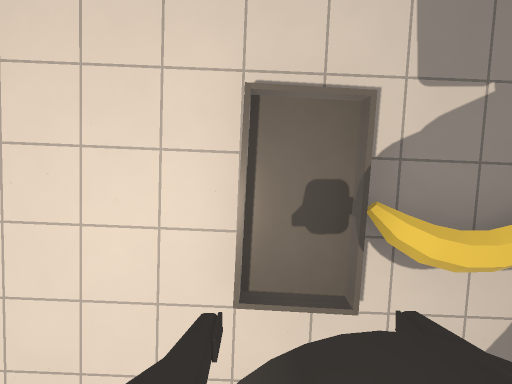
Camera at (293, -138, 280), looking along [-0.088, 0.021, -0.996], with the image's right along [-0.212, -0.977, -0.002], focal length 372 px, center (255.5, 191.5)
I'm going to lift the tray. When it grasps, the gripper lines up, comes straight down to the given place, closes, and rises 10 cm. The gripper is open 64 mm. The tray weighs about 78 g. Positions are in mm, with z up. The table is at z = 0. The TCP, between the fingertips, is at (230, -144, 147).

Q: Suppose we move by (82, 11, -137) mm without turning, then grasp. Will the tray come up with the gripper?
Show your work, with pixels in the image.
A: Open fingertips: (200, 134) and (289, 133)
Their height above the table: 10 mm
Way in: clear.
The fingers overlap it by 17 mm from their tips.
Width at the pads: 3 mm
Once gripped, the pads press on it head-on.
Weight: about 78 g
Center of mass: (300, 199), 62 mm horizontally from the middle of where it's gripped
The pads can hold that.
Answer: Yes
